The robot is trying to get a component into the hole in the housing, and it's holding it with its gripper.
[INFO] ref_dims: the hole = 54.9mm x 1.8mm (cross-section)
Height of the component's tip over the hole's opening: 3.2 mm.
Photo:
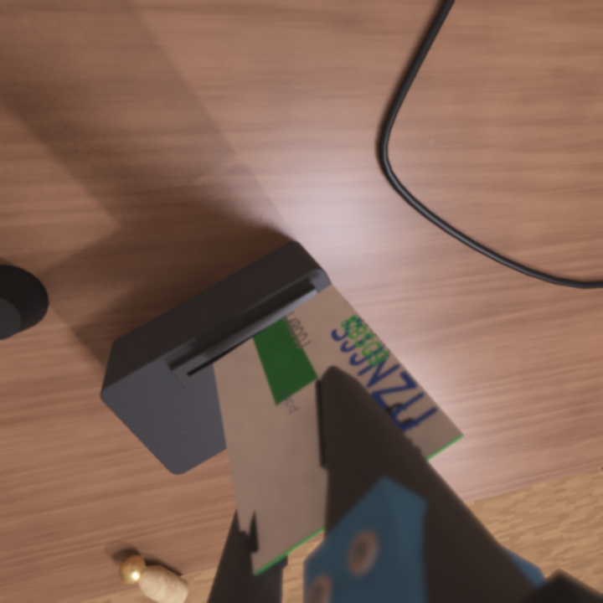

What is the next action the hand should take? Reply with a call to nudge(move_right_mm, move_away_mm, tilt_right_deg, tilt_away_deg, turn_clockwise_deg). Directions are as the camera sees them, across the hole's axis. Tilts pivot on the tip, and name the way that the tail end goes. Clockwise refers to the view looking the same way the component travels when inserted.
nudge(-10.1, 4.2, 0, 0, 5)

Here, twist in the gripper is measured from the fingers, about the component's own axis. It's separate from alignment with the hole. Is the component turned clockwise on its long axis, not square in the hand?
Yes
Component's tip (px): (273, 324)
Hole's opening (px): (250, 339)
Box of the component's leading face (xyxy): [216, 285, 330, 363]
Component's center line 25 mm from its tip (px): (288, 358)
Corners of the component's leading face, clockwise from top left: (216, 361), (328, 285), (330, 287), (217, 363)
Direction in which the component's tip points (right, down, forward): [-0.26, -0.40, 0.88]
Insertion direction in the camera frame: [-0.26, -0.40, 0.88]
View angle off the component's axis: 29.2°
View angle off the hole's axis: 29.9°
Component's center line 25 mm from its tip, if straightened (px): (288, 358)
